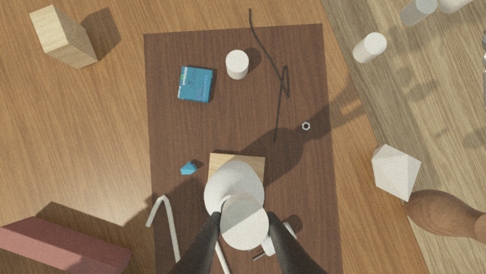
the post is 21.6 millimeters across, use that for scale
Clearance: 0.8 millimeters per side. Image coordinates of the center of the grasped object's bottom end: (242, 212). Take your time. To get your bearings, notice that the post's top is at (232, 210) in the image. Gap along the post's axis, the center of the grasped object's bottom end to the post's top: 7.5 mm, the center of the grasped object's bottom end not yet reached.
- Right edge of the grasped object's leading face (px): (262, 212)
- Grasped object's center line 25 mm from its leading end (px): (244, 222)
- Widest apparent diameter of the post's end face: 30 px
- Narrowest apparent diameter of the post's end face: 29 px
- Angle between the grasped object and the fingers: 5 deg
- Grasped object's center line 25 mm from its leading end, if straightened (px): (243, 224)
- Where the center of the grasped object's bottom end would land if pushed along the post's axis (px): (242, 209)
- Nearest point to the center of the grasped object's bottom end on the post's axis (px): (232, 213)
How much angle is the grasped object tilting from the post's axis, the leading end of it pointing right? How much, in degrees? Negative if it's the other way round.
-1
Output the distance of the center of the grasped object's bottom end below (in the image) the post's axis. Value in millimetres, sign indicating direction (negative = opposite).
-0.4
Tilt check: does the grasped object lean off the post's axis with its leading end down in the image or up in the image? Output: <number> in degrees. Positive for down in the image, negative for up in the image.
2
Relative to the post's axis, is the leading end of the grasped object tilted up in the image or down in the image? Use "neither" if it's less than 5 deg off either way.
neither
